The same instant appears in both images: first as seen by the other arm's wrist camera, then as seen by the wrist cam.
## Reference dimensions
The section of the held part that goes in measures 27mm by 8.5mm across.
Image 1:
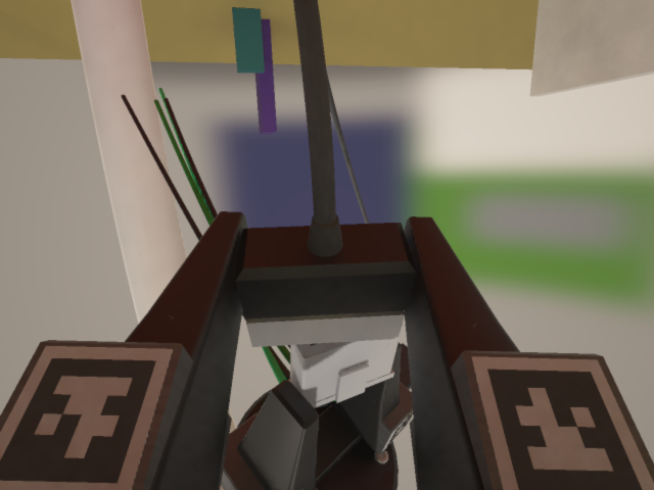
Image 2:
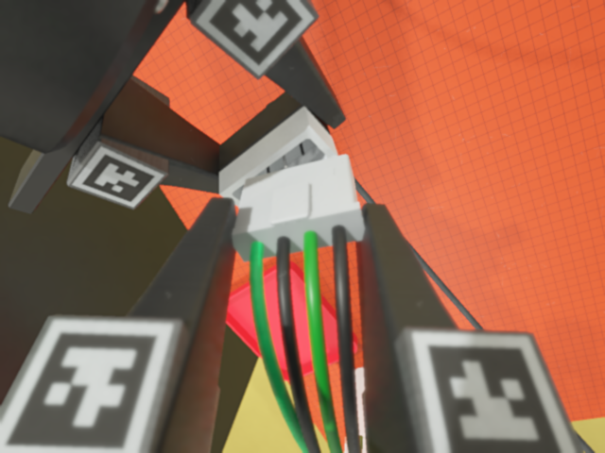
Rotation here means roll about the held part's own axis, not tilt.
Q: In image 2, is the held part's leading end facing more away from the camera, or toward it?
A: away
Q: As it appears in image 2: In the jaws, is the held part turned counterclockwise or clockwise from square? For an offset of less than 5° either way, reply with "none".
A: counterclockwise
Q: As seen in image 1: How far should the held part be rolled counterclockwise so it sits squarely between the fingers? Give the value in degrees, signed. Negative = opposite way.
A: +19
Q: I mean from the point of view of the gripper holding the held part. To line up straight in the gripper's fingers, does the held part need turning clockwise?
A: yes
